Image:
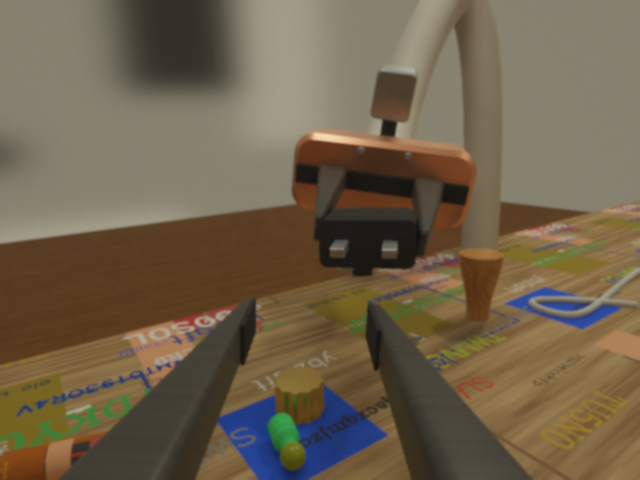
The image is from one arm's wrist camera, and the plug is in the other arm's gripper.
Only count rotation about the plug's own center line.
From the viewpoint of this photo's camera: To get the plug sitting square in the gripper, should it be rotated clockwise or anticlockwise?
Clockwise
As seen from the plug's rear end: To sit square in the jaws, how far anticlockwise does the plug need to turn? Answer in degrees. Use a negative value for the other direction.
9
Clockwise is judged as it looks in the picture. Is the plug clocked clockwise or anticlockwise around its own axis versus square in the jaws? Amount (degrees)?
9 degrees anticlockwise
